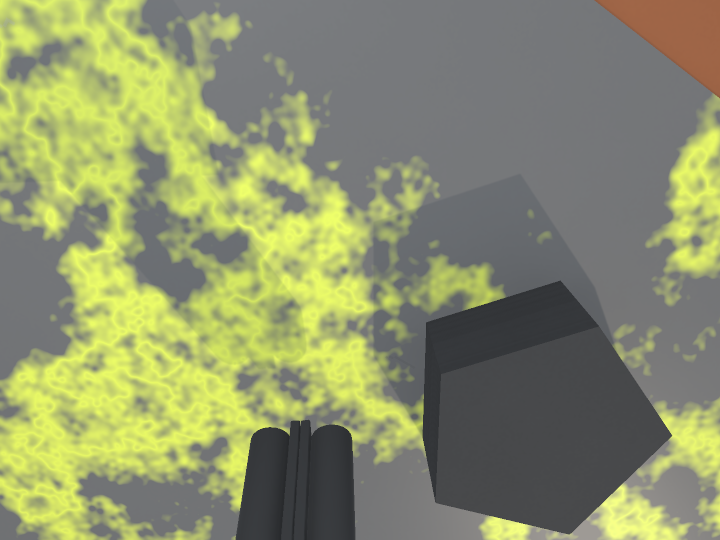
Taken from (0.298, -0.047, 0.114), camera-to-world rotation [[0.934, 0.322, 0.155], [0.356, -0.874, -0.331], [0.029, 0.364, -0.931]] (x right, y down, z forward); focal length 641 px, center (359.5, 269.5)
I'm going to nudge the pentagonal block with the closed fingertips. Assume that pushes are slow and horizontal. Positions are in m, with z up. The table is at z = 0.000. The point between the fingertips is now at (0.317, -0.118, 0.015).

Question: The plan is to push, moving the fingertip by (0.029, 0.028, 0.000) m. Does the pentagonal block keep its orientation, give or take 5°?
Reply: No.
